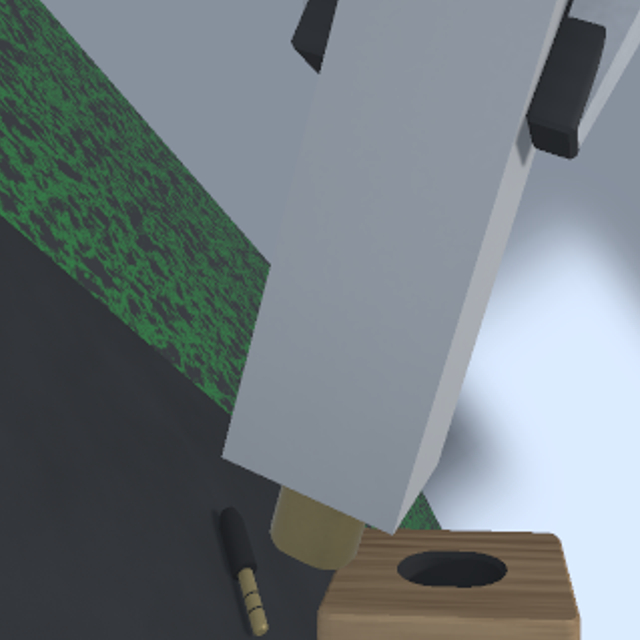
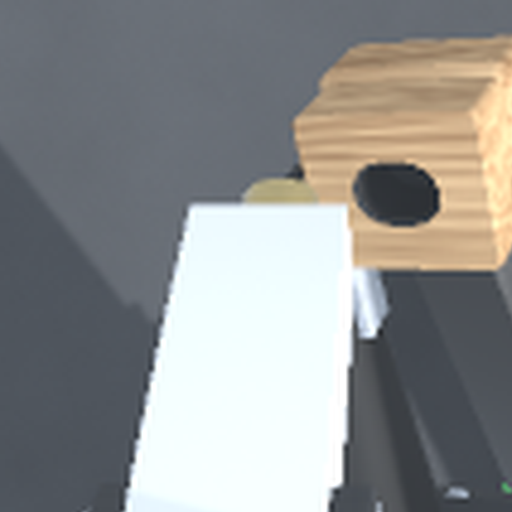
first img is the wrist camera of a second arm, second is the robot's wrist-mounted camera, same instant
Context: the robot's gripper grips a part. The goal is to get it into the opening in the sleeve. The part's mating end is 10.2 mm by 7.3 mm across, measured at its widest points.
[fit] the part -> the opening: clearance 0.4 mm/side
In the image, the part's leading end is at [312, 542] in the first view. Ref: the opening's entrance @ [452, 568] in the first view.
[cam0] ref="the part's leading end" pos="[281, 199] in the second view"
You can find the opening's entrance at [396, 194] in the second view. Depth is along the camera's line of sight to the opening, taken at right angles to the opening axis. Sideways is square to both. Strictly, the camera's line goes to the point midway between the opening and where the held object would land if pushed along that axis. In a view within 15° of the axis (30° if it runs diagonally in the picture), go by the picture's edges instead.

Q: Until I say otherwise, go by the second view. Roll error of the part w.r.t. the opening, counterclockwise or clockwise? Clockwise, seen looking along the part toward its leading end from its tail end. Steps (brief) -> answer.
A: Across its leading end, its midline runs from [246, 200] to [317, 199]
Matched to the opening, that would run from [248, 206] to [316, 193]
So it's rolled about 12° clockwise
So: Clockwise
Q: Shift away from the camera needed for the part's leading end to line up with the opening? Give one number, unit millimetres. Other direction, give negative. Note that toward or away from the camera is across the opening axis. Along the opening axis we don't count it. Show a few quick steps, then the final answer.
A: The second view: leading end at [281, 199], opening at [396, 194]
The first view: leading end at [312, 542], opening at [452, 568]
Let g be the gap along the axis, d the offset away from the second view's camera, and s the offset to the right in the second view
s ≈ -11.2 mm
In the second view it looks 9.6 mm out along the axis: 0.58 g + 0.82 d + 0.05 s = 9.6
In the first view it looks 2.4 mm out along the axis: 0.92 g - 0.26 d - 0.29 s = 2.4
Solving: g = 2.2 mm, d = 10.9 mm
So: -10.9
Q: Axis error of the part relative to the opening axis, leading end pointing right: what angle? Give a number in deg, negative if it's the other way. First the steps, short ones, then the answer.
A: Leading end at [281, 199]
30 mm back along its center line: [258, 366]
If it were straight, that would be at [172, 324]
The difference has a component of 93.2 px right
At about 8.72 px/mm, that's 93.2 / 8.72 = 10.7 mm
Its tail end leans asin(10.7 / 30) = 21° that way, so its leading end points left
So: -21
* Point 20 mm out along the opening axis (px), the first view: [453, 384]
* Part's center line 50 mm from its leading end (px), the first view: [435, 114]
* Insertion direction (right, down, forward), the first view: [-0.01, 1.00, -0.06]
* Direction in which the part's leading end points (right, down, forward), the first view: [-0.28, 0.94, 0.18]
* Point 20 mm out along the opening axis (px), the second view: [337, 274]
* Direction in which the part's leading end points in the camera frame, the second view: [0.00, -0.72, 0.69]
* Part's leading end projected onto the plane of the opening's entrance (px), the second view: [288, 192]
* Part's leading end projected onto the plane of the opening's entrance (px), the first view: [312, 562]
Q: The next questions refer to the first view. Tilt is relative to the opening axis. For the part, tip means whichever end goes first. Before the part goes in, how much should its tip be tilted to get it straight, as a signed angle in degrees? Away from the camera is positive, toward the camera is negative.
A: -15°
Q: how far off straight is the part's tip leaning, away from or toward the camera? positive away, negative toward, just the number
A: +15°
